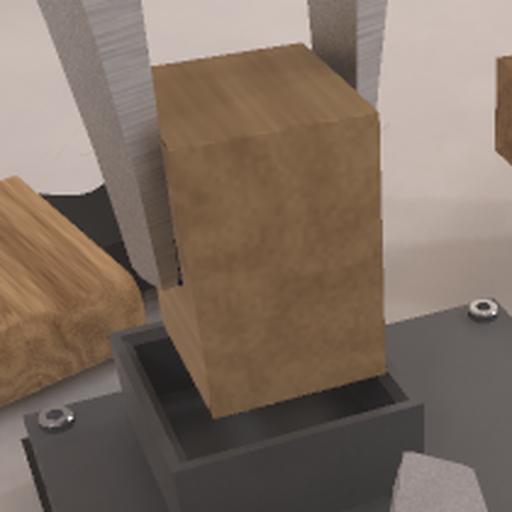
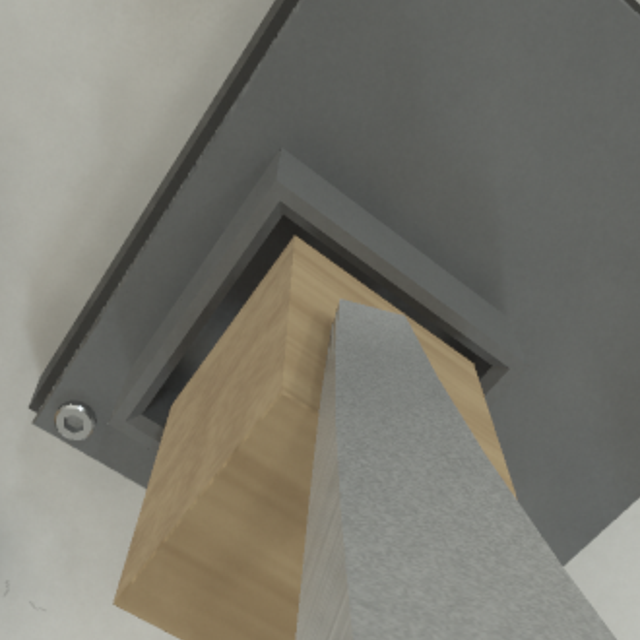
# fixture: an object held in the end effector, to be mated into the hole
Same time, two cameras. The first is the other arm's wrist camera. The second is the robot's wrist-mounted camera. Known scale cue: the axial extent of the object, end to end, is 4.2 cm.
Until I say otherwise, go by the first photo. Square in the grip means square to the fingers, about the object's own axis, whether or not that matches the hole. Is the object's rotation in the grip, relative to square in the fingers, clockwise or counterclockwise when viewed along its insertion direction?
Clockwise
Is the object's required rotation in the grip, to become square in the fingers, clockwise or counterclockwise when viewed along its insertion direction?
Counterclockwise
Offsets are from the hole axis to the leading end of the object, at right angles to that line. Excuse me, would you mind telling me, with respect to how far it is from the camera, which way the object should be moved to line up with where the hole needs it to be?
Nearer the camera
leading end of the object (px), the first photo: (272, 350)
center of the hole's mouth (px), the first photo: (259, 366)
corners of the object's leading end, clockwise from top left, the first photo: (164, 327), (321, 289), (385, 374), (214, 420)
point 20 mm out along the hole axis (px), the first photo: (246, 258)
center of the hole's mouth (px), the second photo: (314, 395)
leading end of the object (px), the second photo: (320, 384)
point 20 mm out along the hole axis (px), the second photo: (313, 471)
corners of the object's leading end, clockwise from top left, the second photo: (294, 234), (473, 363), (341, 509), (171, 404)
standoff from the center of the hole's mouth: 2 mm
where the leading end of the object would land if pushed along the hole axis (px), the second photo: (320, 377)
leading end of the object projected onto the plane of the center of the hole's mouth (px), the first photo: (273, 360)
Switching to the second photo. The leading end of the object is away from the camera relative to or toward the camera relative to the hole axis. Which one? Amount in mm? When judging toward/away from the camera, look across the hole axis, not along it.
toward, 3 mm
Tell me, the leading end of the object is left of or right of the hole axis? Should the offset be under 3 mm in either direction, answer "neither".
neither
